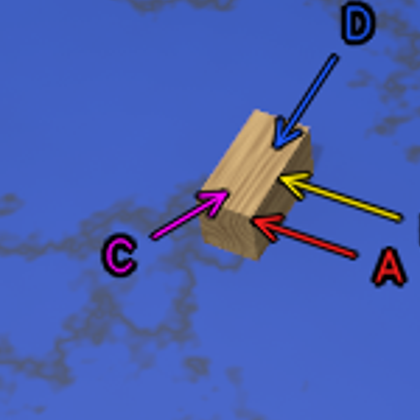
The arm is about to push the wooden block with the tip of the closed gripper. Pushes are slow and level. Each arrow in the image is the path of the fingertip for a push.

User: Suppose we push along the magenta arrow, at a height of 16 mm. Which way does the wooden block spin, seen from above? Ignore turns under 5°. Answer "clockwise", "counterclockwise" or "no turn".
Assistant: no turn
